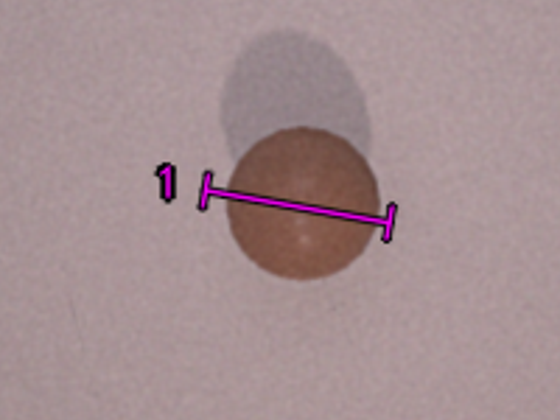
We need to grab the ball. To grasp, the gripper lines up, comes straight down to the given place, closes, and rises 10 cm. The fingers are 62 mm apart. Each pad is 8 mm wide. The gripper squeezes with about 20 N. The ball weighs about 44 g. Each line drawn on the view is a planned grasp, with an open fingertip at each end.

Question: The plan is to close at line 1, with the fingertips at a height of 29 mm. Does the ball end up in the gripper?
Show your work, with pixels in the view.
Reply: Open fingertips: [205, 190] and [389, 222]
Way in: clear.
The fingers overlap it by 23 mm from their tips.
Width at the pads: 50 mm
Once gripped, the pads press on it about 10° from head-on.
Weight: about 44 g
Center of mass: [303, 203], 0 mm horizontally from the middle of where it's gripped
The pads can hold that.
Answer: Yes
